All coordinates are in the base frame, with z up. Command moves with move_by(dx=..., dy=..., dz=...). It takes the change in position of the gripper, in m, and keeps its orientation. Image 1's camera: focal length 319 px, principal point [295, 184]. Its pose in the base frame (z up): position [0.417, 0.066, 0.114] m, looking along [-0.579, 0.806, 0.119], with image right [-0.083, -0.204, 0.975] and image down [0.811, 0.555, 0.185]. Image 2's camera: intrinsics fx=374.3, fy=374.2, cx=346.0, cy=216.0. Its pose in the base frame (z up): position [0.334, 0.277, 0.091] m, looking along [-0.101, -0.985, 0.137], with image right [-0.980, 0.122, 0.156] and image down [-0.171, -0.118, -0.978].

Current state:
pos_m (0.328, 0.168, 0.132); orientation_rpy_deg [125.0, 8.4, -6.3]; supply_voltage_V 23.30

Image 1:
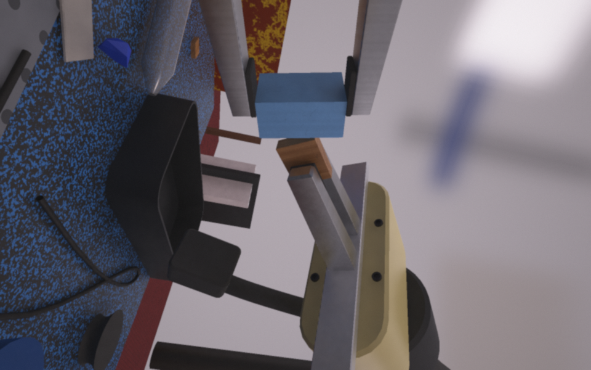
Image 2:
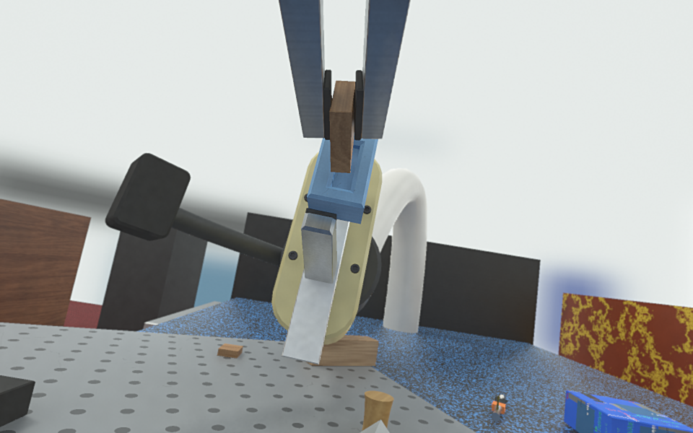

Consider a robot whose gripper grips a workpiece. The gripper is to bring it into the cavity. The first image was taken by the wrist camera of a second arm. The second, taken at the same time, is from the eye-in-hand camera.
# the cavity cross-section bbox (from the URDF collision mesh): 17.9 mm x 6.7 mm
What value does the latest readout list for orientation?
[125.0, 8.4, -6.3]
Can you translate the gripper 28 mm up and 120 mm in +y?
move_by(dx=0.000, dy=0.120, dz=0.028)
